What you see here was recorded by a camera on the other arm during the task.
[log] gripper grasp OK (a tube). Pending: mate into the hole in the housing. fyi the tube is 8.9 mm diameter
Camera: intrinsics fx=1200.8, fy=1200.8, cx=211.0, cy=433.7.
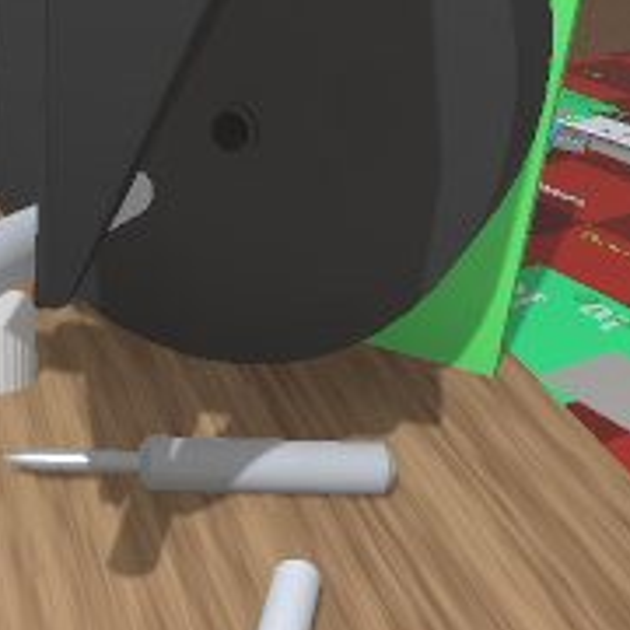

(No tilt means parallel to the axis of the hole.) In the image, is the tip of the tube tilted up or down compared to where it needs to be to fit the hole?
down
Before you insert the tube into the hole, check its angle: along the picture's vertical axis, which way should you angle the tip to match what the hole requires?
Up
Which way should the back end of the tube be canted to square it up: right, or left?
It should be canted left.
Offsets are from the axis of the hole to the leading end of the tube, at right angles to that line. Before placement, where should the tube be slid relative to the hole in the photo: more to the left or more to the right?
It should be slid more to the right.
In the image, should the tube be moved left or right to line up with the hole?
Right
